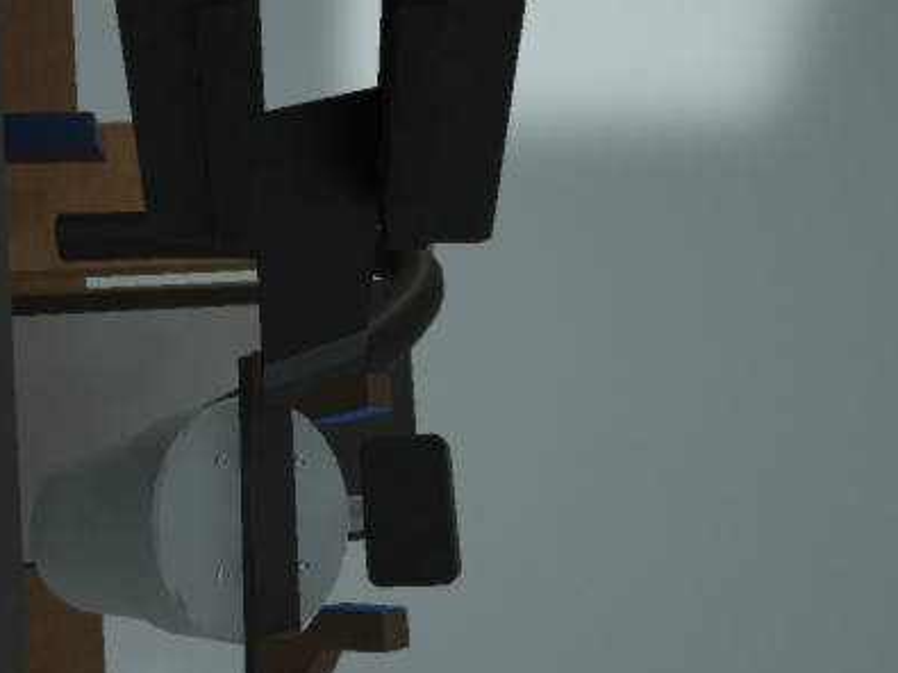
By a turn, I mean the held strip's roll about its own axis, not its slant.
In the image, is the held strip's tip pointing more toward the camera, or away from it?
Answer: Away

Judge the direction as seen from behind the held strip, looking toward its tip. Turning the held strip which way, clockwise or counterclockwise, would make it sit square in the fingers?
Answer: Clockwise

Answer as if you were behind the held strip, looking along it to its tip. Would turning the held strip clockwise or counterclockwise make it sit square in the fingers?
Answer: Clockwise

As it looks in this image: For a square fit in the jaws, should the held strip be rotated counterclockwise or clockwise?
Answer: Clockwise
